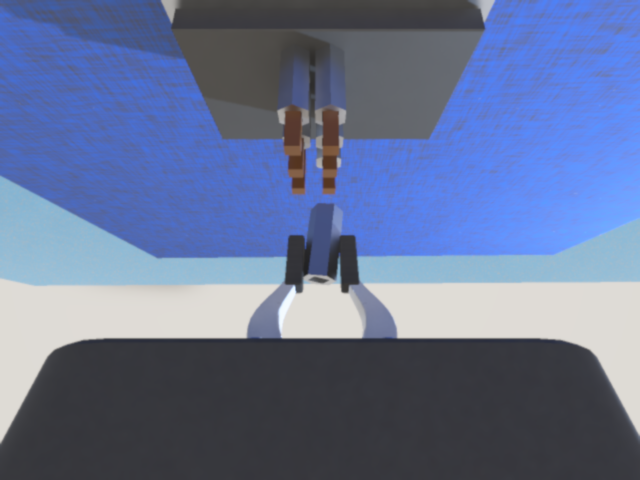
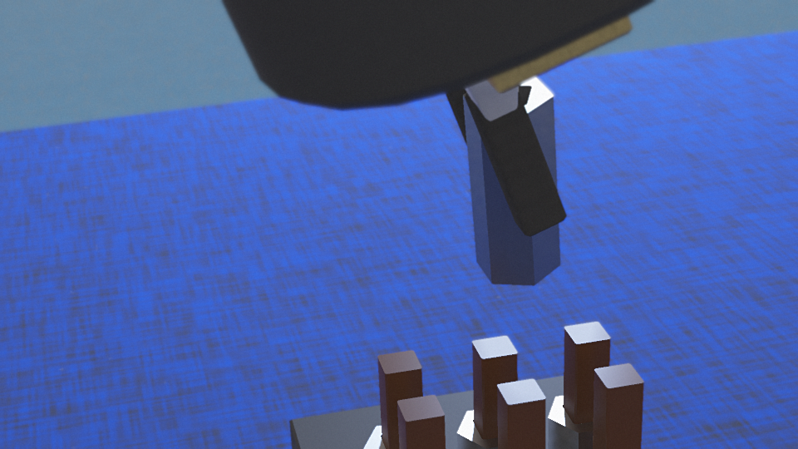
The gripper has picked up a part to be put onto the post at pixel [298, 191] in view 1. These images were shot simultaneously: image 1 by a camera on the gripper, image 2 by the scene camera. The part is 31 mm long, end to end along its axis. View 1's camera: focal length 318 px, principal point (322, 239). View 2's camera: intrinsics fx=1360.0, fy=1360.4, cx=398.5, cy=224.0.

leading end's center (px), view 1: (326, 210)
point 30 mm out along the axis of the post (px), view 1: (296, 251)
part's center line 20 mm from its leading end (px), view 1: (321, 253)
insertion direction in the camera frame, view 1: [0.00, -0.94, 0.33]
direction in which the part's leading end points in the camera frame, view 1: [0.11, -0.91, 0.41]
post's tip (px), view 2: (618, 375)
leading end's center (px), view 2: (518, 264)
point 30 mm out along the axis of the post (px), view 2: (624, 207)
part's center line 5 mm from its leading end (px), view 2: (516, 239)
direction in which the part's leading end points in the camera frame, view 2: [0.10, 0.84, 0.53]
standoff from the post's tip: 15.6 mm
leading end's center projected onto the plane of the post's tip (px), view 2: (518, 347)
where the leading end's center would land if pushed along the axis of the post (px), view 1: (326, 178)
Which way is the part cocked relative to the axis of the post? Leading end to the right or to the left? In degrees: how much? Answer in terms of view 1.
6 degrees right
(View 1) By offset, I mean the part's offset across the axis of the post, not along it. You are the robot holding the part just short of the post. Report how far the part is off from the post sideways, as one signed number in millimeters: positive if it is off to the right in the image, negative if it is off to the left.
+13.0 mm
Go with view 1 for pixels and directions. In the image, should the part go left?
Yes
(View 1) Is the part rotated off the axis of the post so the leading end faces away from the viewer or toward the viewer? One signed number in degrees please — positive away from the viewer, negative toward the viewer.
5
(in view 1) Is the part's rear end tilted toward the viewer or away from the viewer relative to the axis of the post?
toward
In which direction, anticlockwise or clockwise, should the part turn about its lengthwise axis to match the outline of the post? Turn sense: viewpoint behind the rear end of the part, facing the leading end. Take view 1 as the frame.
anticlockwise
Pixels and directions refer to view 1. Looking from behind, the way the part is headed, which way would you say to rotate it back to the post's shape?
Counterclockwise.
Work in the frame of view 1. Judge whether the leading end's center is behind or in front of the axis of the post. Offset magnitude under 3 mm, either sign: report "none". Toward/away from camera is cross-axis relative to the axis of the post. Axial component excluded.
in front
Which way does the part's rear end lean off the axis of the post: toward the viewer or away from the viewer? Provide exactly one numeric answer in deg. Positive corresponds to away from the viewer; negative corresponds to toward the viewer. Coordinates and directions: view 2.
-8
